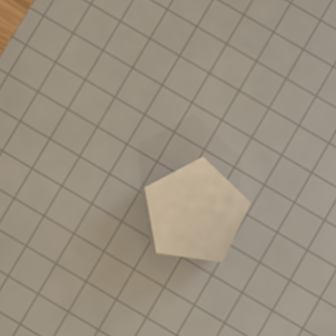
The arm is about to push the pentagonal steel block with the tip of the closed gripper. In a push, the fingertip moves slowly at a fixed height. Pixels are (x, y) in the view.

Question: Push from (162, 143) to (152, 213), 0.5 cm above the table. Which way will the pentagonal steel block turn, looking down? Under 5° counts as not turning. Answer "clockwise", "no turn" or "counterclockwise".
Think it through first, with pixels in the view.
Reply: In the view, it goes mostly down.
The center of mass is at (191, 213).
The push's line passes left of the center of mass.
Pushing down, left of the center of mass, turns it counterclockwise.
Answer: counterclockwise
